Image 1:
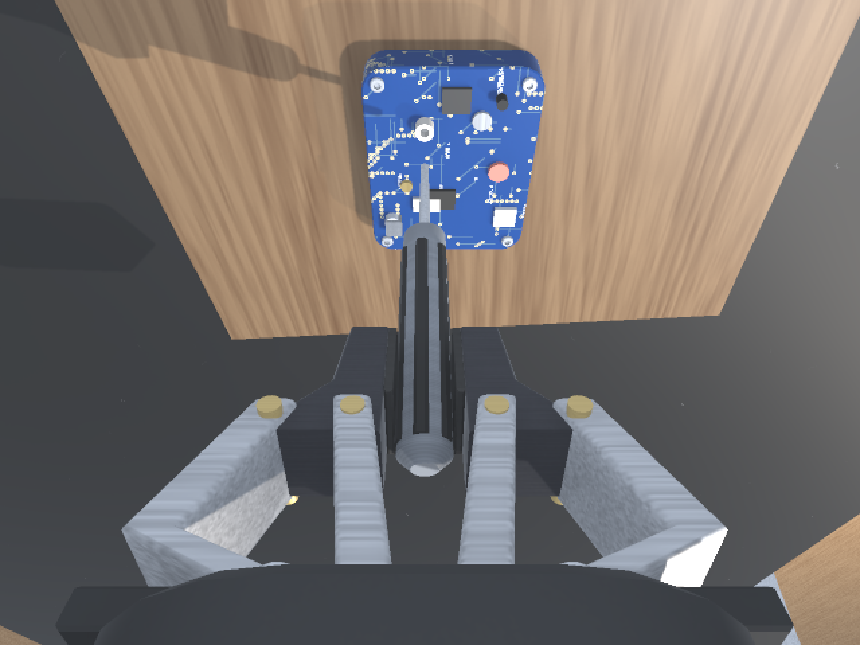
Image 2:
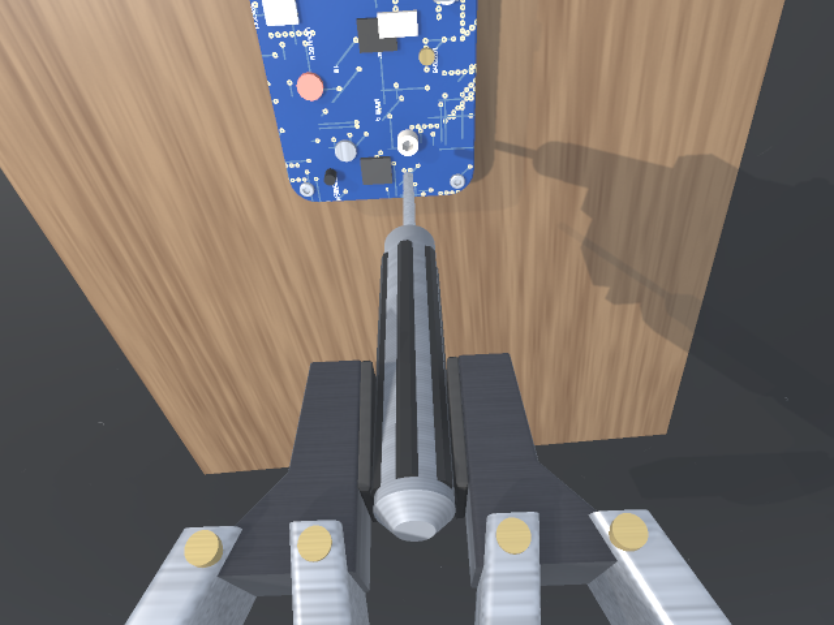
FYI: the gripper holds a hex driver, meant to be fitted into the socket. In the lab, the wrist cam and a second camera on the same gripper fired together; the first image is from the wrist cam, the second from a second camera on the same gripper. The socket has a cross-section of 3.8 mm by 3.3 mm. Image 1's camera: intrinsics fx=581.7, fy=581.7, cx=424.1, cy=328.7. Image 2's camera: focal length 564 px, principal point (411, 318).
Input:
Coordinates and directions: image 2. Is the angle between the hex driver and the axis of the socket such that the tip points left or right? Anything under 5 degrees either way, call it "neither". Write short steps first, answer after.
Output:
Tip at (408, 176)
50 mm back along its center line: (410, 286)
If it were straight, that would be at (410, 286)
The difference has a component of 0.2 px right
At about 4.67 px/mm, that's 0.2 / 4.67 = 0.0 mm
Its back end leans asin(0.0 / 50) = 0° that way
=> neither
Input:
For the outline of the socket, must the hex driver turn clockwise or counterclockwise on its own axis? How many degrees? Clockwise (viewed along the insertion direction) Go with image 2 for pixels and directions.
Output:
Hard to tell from this view: somewhere between 7 degrees clockwise and 26 degrees counterclockwise. I'd look again from closer, or from another side.
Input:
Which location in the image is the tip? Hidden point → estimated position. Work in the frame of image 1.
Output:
(424, 166)
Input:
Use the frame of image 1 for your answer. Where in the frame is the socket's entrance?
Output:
(424, 133)
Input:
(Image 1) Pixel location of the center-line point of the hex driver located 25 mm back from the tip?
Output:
(424, 216)
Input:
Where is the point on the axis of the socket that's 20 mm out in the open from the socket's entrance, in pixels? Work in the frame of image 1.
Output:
(424, 167)
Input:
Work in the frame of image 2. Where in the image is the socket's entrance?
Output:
(407, 146)
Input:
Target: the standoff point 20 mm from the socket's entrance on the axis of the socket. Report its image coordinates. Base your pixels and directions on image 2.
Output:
(408, 176)
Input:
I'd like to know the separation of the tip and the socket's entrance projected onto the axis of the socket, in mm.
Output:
19.5
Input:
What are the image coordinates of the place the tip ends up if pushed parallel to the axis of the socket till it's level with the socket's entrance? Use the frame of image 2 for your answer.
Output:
(407, 146)
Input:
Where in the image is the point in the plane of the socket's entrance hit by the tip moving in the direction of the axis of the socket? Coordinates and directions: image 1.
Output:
(424, 133)
